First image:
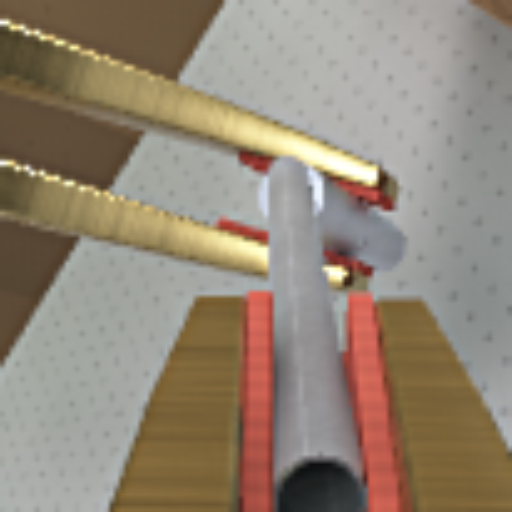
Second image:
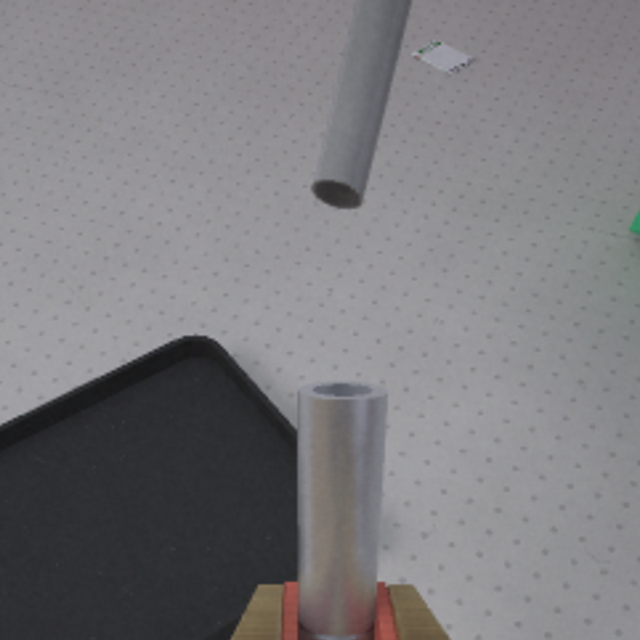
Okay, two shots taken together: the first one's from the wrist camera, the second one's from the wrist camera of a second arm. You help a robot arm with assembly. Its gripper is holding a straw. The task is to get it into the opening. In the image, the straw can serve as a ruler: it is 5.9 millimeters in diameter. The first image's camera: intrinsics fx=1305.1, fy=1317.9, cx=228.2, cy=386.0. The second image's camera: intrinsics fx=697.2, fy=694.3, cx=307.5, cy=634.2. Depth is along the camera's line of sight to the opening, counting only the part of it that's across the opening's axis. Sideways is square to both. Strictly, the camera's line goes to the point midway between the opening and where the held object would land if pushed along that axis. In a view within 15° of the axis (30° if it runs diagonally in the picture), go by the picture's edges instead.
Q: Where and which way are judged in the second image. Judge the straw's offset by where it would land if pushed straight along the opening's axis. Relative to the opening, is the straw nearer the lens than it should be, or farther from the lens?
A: Farther
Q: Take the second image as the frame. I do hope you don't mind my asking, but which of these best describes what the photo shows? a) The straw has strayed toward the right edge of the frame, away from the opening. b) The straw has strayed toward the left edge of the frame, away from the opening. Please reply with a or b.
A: b
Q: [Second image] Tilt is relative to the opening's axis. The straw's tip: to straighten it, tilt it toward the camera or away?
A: Away, by 24°.
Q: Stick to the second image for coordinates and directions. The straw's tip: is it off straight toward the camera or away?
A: Toward, by 24°.
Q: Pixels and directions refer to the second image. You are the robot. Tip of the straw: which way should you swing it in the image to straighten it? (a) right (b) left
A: a
